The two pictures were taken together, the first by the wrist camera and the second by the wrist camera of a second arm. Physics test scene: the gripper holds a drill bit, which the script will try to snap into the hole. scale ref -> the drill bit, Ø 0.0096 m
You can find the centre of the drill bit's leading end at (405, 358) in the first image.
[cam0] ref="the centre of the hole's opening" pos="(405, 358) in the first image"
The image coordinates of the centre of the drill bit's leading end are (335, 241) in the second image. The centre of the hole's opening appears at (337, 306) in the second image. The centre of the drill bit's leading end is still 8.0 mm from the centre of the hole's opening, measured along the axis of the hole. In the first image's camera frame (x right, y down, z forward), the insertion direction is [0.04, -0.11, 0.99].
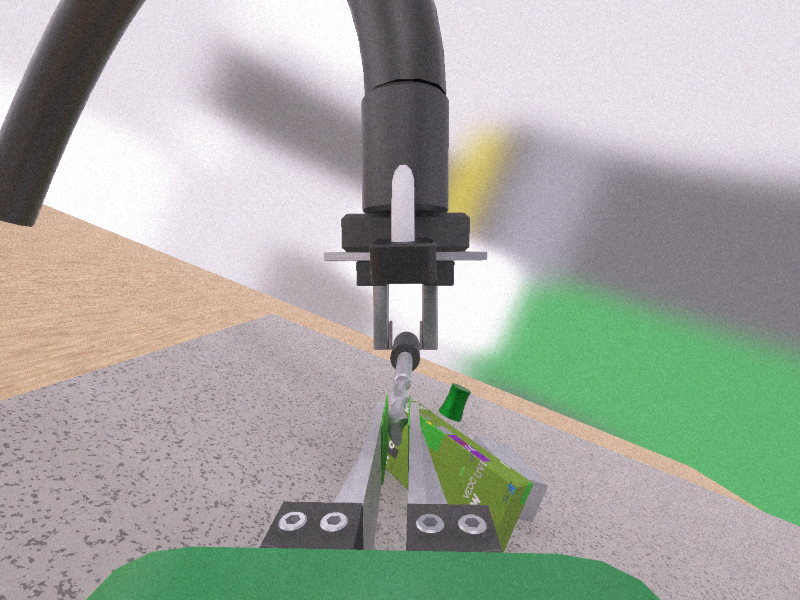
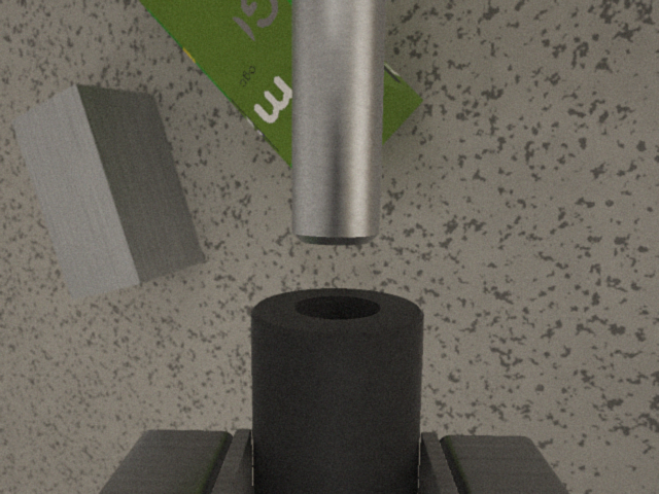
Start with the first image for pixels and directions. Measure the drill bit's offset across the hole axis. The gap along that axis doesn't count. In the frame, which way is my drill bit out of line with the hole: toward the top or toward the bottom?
top

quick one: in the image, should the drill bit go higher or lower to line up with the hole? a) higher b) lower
b

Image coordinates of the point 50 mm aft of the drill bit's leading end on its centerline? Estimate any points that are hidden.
(402, 383)

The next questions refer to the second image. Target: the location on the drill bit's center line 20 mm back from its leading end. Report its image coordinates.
(338, 49)

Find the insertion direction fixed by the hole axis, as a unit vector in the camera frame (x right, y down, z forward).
[-0.01, 0.99, 0.14]

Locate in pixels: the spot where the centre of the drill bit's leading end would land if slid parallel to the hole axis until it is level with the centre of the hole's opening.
(334, 311)

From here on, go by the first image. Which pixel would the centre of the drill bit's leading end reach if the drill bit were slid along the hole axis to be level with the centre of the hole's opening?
(405, 355)
